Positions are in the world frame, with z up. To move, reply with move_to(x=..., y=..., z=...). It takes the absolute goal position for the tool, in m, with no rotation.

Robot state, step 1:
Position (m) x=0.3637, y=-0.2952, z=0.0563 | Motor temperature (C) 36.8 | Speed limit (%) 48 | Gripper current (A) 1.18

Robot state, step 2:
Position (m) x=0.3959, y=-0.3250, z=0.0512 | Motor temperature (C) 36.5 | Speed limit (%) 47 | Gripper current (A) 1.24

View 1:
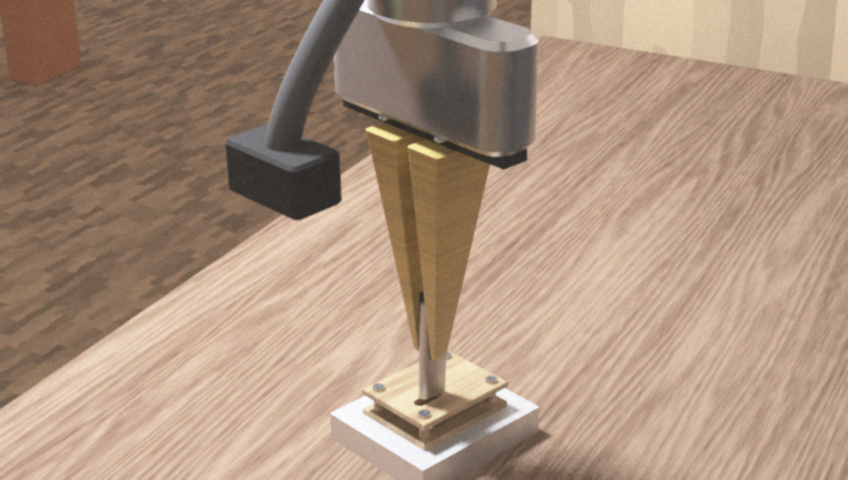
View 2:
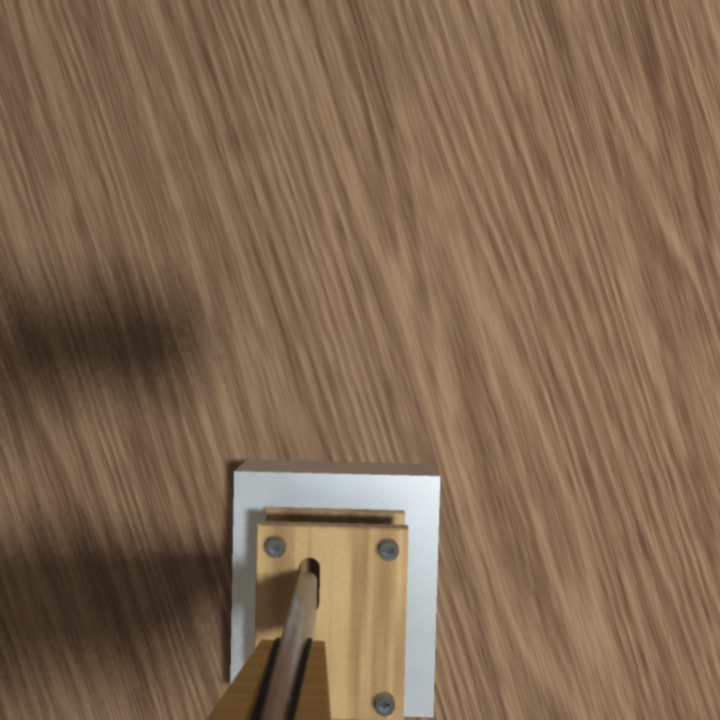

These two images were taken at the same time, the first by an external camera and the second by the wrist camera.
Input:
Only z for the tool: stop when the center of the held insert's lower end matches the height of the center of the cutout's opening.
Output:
move_to(x=0.3959, y=-0.3250, z=0.0499)

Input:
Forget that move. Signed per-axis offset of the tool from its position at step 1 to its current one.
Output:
x=0.0322, y=-0.0298, z=-0.0051

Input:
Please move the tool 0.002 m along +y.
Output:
move_to(x=0.3959, y=-0.3230, z=0.0512)
